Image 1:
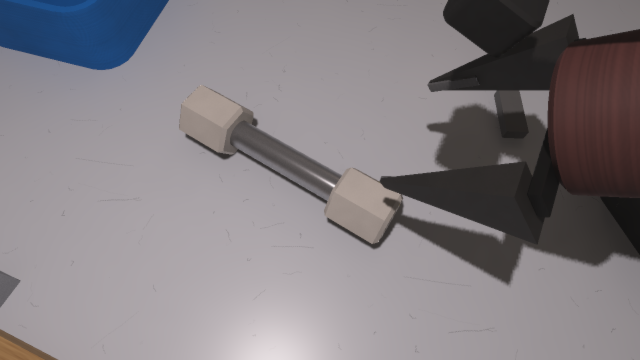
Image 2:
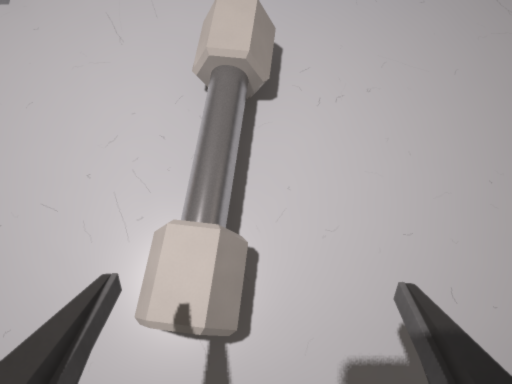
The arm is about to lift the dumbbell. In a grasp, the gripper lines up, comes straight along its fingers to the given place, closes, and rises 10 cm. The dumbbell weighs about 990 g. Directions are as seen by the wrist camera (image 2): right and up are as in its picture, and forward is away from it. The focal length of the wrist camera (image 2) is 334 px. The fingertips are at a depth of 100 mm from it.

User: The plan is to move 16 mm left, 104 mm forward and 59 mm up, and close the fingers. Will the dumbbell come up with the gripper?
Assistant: Yes

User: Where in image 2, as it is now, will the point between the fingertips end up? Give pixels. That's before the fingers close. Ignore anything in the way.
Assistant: (229, 140)

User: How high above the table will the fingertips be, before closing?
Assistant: 14 mm

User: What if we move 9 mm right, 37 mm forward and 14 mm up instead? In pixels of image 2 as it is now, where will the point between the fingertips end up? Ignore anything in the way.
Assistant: (278, 225)

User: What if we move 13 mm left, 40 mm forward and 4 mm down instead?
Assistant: (225, 268)

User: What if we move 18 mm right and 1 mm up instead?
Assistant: (316, 281)

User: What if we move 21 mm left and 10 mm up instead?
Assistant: (186, 252)
